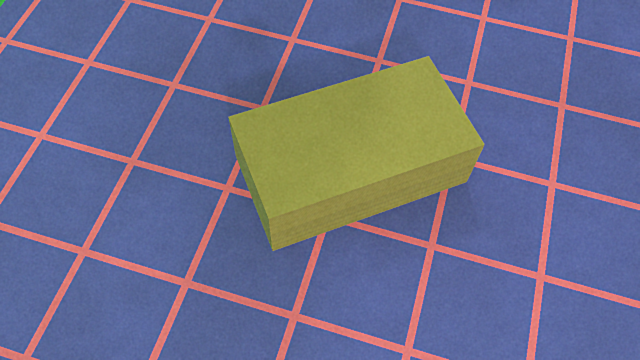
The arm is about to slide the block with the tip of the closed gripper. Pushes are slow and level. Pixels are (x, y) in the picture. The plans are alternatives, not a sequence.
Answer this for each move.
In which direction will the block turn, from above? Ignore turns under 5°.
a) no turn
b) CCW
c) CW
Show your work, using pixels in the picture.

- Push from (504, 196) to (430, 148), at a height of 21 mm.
Center of mass: (352, 150)
Looking along the push, its line passes 24 mm right of the center of mass.
Pushing on the right turns it counterclockwise.
Answer: b

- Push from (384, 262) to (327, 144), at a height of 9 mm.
Center of mass: (352, 150)
Looking along the push, its line passes 8 mm left of the center of mass.
Pushing on the left turns it clockwise.
Answer: c

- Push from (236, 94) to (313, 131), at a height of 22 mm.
Center of mass: (352, 150)
Looking along the push, its line passes 2 mm right of the center of mass.
The fingertip meets that side 39° from head-on, so it slides along it, and the force ends up right of the center of mass.
That turns it counterclockwise.
Answer: b

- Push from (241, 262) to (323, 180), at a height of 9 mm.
Center of mass: (352, 150)
Looking along the push, its line passes 3 mm left of the center of mass.
That leaves almost no lever to turn it.
Answer: a

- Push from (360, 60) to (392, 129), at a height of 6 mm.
Center of mass: (352, 150)
Looking along the push, its line passes 28 mm left of the center of mass.
Pushing on the left turns it clockwise.
Answer: c
